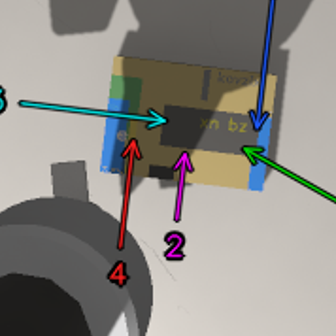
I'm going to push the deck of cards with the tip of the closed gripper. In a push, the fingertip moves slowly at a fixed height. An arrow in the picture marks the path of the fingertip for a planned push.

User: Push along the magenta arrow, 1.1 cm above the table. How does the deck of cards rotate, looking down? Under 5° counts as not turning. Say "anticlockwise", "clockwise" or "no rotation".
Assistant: no rotation
